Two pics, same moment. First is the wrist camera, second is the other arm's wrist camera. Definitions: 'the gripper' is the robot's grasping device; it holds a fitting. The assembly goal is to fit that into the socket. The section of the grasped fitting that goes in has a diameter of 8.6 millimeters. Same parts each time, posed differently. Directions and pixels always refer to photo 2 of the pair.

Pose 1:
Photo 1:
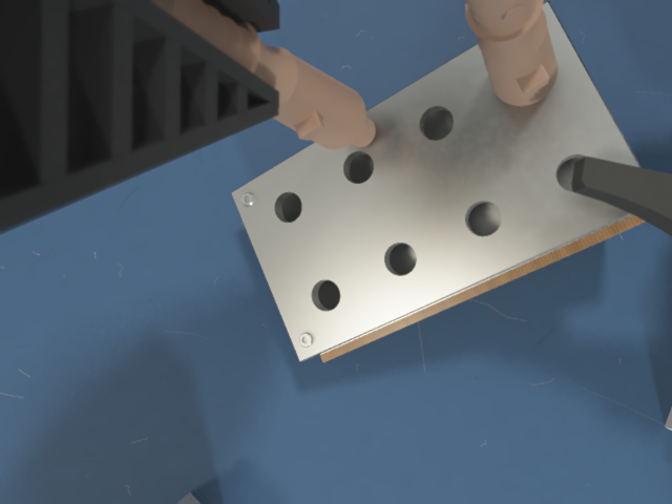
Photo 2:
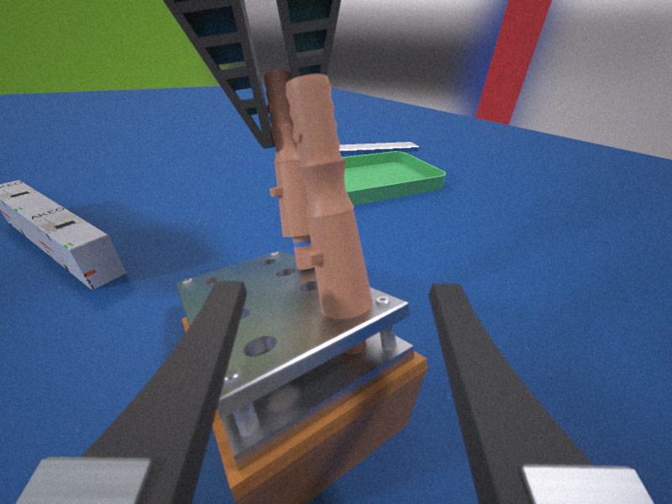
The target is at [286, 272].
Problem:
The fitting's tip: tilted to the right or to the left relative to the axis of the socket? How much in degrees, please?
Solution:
3.6° left

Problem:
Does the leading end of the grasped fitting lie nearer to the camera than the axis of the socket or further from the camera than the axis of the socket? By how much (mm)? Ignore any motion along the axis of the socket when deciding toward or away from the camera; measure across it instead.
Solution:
2.5 mm nearer
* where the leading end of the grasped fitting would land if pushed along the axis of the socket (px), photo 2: [306, 269]
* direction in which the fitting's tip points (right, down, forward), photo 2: [0.13, 0.97, 0.19]

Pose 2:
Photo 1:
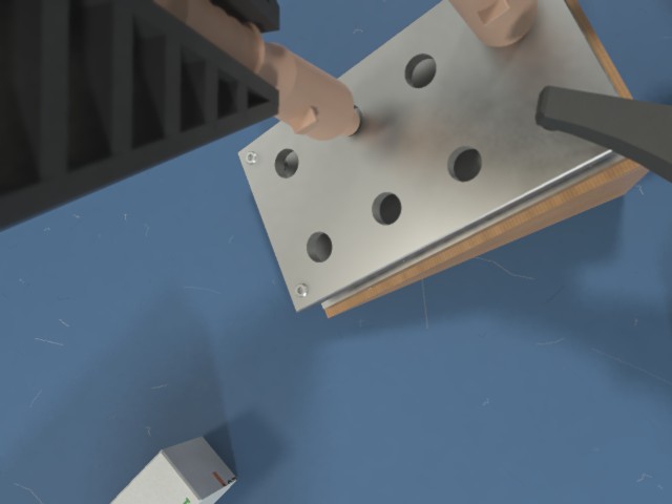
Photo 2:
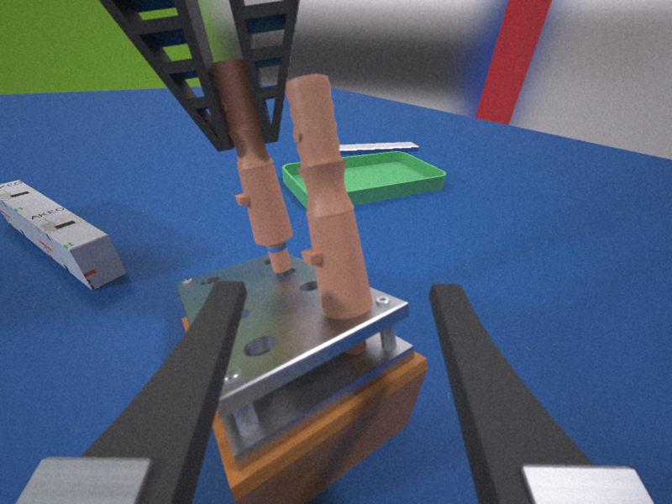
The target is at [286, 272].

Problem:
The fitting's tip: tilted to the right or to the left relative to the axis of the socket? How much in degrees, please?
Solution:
1.0° right

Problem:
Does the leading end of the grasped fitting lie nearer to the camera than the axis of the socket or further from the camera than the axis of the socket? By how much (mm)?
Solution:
0.7 mm nearer
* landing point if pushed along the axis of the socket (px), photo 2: [283, 273]
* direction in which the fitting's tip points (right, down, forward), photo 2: [0.15, 0.89, 0.43]

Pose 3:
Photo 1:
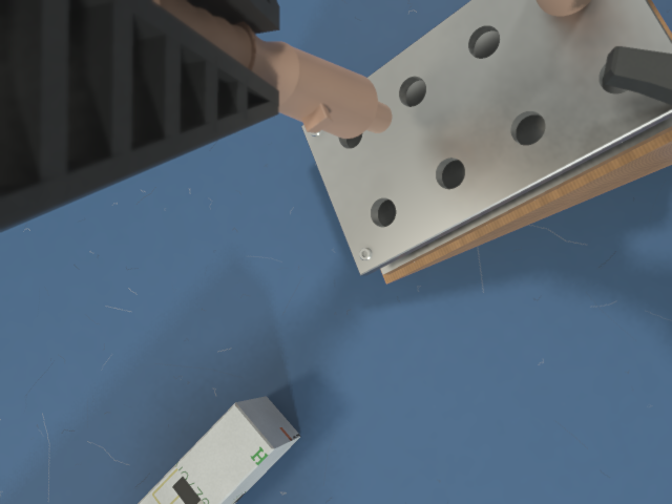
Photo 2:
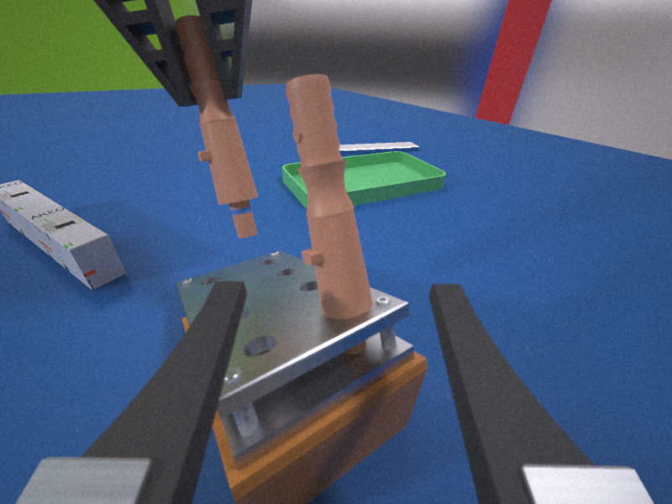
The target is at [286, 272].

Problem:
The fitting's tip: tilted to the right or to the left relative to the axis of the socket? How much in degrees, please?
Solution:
0.0°
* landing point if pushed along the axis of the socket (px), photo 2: [259, 277]
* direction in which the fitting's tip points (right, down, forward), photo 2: [0.17, 0.94, 0.28]

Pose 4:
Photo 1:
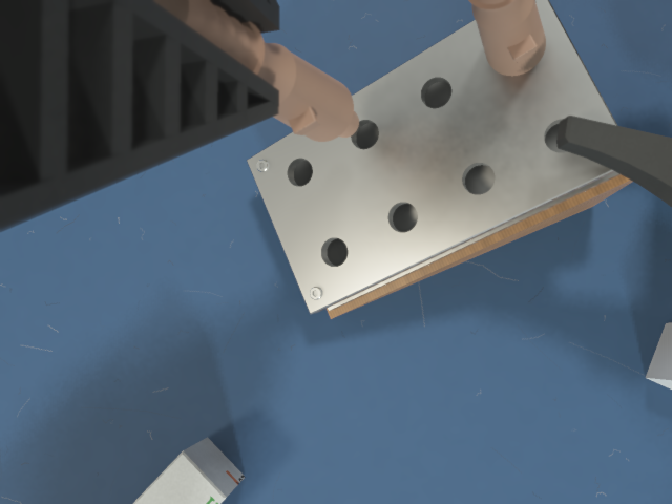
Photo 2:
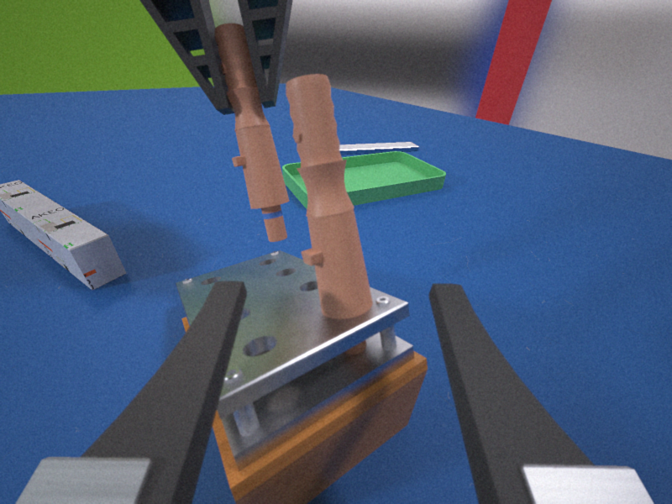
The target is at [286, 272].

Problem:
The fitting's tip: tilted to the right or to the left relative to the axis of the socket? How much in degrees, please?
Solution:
0.2° left

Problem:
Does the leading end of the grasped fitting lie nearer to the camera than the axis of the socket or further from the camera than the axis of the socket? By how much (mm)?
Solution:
0.0 mm
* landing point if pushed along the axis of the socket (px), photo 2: [286, 272]
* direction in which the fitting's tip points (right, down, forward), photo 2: [0.17, 0.94, 0.29]

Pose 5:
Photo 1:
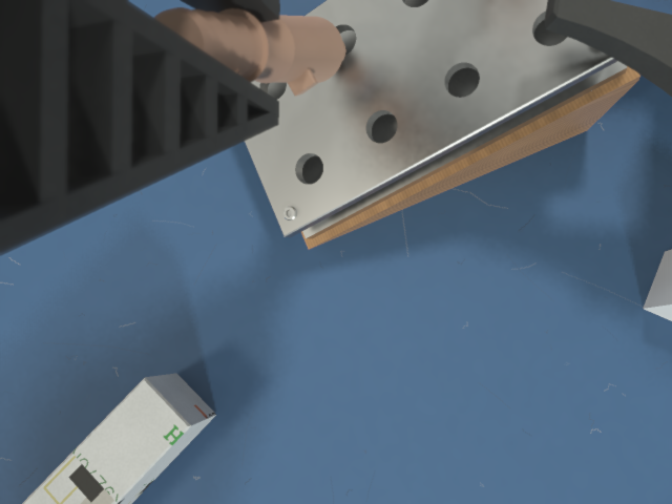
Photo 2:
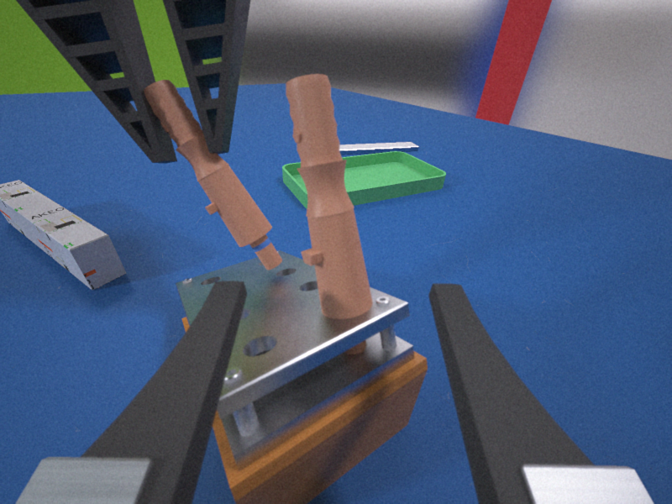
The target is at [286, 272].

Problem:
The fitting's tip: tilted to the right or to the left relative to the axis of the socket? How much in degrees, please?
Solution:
18.7° right

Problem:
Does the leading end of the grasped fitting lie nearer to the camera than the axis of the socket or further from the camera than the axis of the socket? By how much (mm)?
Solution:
1.6 mm further
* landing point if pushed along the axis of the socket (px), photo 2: [276, 273]
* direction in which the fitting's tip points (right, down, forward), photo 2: [0.46, 0.81, 0.35]

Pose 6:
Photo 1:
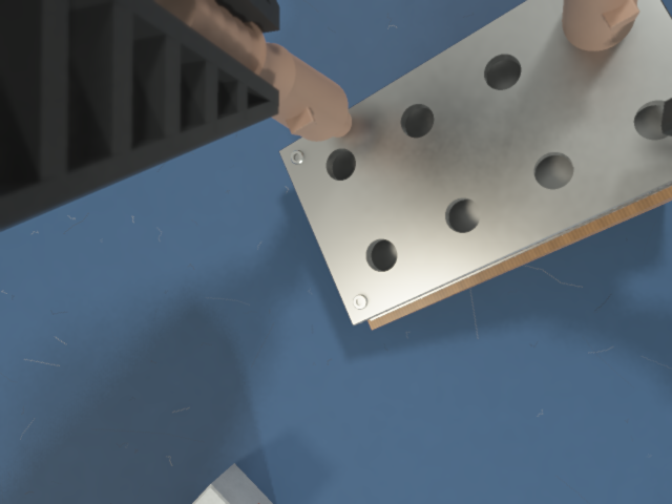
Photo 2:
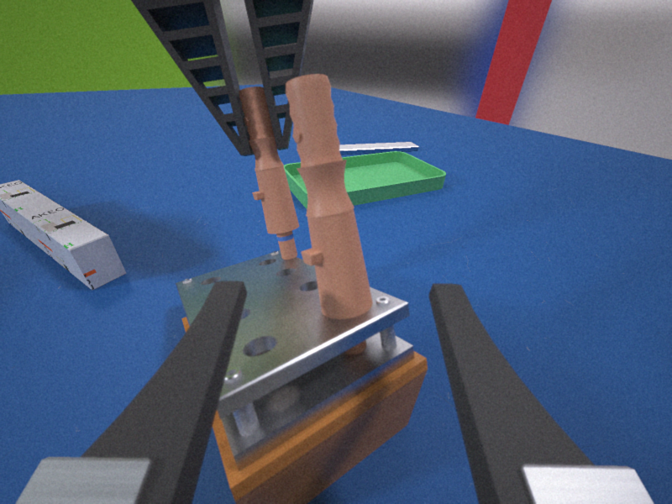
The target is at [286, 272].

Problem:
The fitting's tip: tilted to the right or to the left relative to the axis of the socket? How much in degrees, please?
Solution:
0.2° right

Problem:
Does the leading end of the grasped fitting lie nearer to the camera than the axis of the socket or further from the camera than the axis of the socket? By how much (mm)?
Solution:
23.6 mm further
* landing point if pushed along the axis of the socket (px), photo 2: [290, 257]
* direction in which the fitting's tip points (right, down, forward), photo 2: [0.16, 0.93, 0.33]
